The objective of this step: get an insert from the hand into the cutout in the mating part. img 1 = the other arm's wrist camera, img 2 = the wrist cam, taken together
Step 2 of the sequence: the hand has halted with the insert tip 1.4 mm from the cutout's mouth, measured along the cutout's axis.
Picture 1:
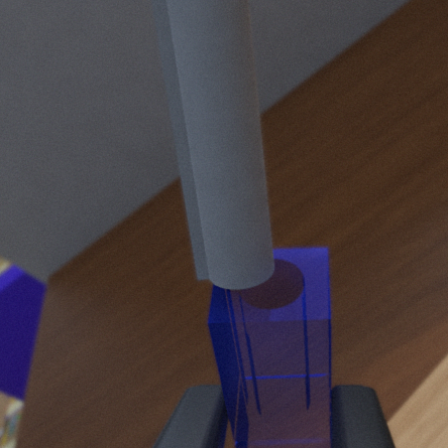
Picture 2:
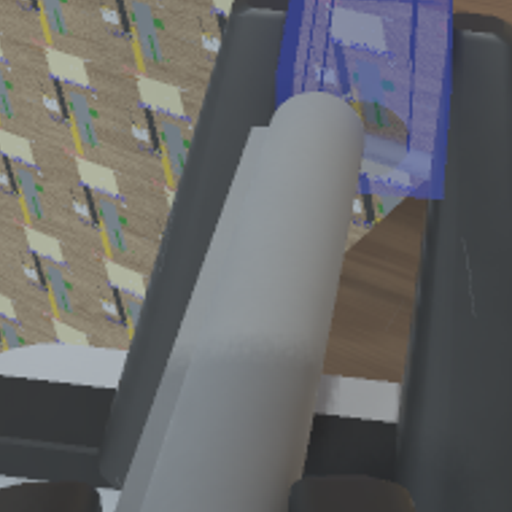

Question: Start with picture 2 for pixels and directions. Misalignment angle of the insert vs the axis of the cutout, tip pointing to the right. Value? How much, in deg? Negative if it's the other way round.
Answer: 3
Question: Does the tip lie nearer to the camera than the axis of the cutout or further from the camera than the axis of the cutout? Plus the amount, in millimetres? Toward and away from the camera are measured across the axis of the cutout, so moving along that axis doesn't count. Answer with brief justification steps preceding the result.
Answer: Picture 2: tip at [316, 137], cutout at [360, 139]
Picture 1: tip at [241, 270], cutout at [271, 283]
Let g be the gap along the axis, d the offset away from picture 2's camera, and s the offset to the right in picture 2
s ≈ -3.9 mm
In picture 2 it looks 0.2 mm out along the axis: 0.63 g + 0.77 d + 0.02 s = 0.2
In picture 1 it looks 2.0 mm out along the axis: 0.66 g - 0.74 d - 0.13 s = 2.0
Solving: g = 1.4 mm, d = -0.8 mm
Final answer: nearer, 0.8 mm
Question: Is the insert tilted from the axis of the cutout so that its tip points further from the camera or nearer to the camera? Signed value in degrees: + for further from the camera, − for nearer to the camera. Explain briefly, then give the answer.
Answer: If it were straight, the insert would be seen about 39° from end-on
It's seen about 25° from end-on
Its tail end leans 39 - 25 = 14° nearer to the camera, so its tip points further from the camera
Final answer: 14
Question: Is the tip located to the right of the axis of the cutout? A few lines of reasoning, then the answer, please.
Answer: Tip at [316, 137], cutout at [360, 139]
Gap along the axis ≈ 1.4 mm
Pushed straight in, it lands at [318, 127]
Its miss has a component of 43.6 px to the left
Scale that way ≈ 11.12 px/mm
Offset = 43.6 / 11.12 = 3.9 mm
Final answer: no
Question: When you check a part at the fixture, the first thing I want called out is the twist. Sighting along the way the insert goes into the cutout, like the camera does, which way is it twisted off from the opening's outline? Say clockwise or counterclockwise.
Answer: counterclockwise
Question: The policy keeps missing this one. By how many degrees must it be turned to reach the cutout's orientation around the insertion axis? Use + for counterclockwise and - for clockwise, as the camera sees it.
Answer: -6°
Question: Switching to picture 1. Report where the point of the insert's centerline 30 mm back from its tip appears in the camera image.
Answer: [212, 41]
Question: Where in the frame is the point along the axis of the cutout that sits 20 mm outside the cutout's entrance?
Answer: [259, 163]
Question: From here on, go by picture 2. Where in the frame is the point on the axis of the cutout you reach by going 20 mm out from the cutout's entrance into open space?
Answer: [344, 298]
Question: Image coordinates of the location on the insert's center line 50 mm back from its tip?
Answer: [229, 473]
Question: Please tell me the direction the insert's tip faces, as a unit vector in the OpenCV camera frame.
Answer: [0.12, -0.29, 0.95]
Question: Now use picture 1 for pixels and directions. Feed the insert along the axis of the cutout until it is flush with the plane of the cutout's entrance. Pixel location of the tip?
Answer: [242, 277]
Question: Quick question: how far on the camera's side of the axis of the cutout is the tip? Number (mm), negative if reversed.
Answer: -1.6
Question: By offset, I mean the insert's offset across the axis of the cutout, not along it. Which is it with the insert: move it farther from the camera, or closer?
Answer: Move it closer to the camera, 1.6 mm.
